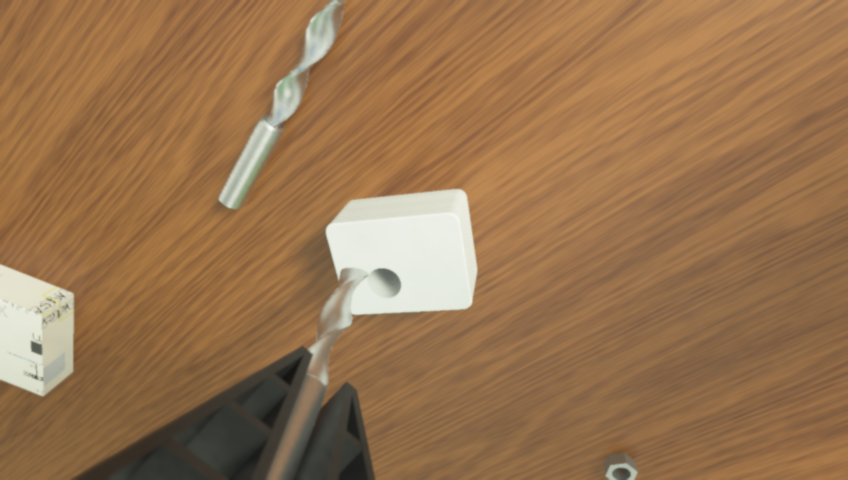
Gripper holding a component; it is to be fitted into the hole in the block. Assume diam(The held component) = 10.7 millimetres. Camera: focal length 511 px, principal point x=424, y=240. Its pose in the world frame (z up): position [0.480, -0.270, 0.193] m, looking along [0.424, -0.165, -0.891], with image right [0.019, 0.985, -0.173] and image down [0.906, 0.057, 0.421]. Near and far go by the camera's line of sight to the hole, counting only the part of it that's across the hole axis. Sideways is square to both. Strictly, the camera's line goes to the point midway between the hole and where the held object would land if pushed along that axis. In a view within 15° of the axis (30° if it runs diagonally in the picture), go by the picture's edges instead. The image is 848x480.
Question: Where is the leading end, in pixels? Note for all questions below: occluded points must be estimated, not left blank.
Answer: x=354, y=272
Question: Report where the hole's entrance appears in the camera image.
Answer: x=384, y=283
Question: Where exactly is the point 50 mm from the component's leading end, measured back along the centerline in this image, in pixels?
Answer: x=311, y=376
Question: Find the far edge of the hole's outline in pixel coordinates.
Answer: x=376, y=296
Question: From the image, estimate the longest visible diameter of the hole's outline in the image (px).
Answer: 35 px
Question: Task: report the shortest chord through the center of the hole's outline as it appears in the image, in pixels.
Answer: 29 px
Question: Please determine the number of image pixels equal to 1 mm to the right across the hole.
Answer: 2.6
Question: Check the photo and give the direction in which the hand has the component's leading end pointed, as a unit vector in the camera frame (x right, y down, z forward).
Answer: [0.13, -0.54, 0.83]
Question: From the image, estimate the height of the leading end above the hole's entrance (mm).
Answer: 10 mm
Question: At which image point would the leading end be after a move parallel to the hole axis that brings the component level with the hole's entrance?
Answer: x=362, y=260
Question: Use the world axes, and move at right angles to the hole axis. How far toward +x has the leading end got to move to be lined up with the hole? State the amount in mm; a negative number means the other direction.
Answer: +9
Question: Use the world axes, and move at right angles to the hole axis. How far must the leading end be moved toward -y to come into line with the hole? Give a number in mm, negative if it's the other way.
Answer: -8
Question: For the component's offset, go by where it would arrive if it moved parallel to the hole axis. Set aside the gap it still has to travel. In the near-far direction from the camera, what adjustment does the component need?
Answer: Move it farther from the camera.
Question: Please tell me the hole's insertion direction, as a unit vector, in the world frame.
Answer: [0.00, 0.00, -1.00]
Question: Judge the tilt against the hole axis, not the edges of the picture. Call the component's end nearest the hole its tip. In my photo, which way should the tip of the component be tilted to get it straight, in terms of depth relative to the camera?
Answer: Away from the camera
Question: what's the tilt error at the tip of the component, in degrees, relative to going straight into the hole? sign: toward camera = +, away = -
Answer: +6°
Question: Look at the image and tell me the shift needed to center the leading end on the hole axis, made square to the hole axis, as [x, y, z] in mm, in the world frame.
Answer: [9.5, 8.1, 0.0]
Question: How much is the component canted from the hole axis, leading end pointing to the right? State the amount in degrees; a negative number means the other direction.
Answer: -6
